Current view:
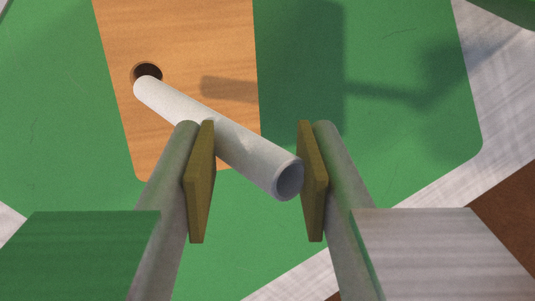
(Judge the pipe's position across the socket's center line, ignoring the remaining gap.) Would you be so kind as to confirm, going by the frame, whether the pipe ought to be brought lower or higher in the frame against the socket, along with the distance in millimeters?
Lower, 1.1 mm
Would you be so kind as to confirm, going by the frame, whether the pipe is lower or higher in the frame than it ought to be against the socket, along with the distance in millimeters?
Higher, 1.1 mm
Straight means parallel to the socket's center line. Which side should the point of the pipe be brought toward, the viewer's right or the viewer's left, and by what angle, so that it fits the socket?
The viewer's right, 23°
